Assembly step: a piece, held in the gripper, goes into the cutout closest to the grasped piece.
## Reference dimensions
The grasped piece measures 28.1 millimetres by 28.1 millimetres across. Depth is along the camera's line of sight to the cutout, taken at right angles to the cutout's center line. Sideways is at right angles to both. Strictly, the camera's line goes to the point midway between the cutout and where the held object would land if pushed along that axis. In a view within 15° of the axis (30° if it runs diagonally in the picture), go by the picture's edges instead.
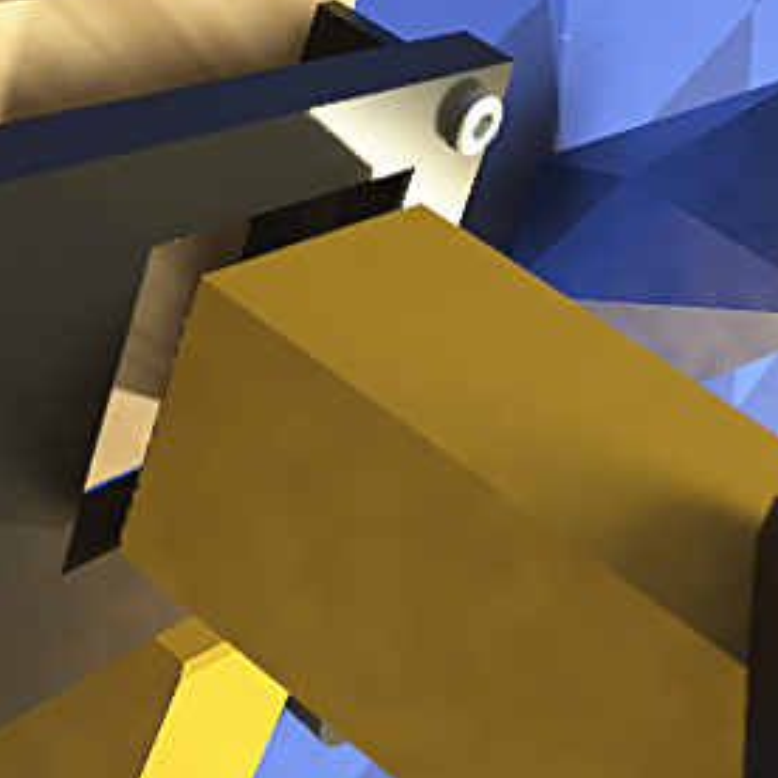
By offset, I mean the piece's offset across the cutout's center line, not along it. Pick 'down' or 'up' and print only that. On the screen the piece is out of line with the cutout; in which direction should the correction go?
down
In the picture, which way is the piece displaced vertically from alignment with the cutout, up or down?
Up
